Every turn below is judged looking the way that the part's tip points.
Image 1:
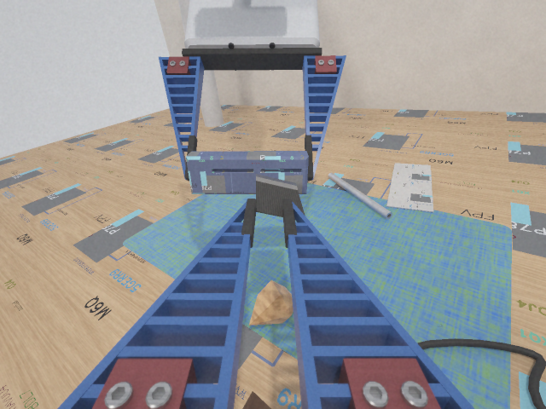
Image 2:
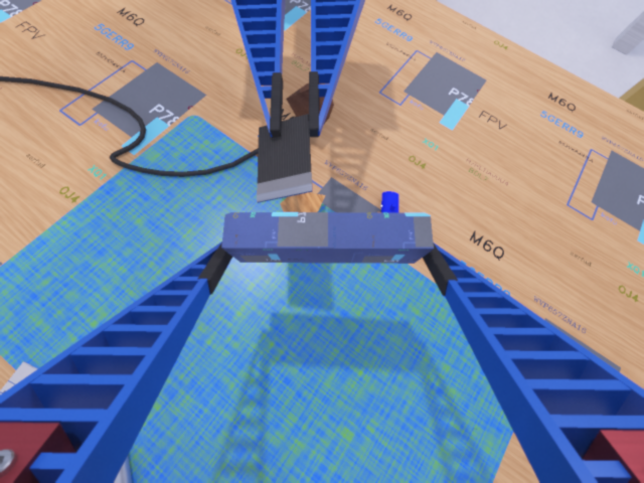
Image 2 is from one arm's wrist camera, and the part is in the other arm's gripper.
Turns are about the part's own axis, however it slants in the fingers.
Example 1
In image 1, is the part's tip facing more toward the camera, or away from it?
away
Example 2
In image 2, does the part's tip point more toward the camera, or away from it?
toward
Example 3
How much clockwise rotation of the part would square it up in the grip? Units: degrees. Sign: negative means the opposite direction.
-15
